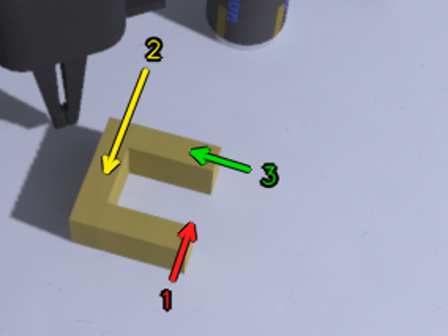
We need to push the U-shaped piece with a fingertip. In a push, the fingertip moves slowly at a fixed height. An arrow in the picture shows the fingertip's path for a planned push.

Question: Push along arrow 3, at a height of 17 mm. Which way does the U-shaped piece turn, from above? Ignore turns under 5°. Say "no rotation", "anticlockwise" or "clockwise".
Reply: anticlockwise
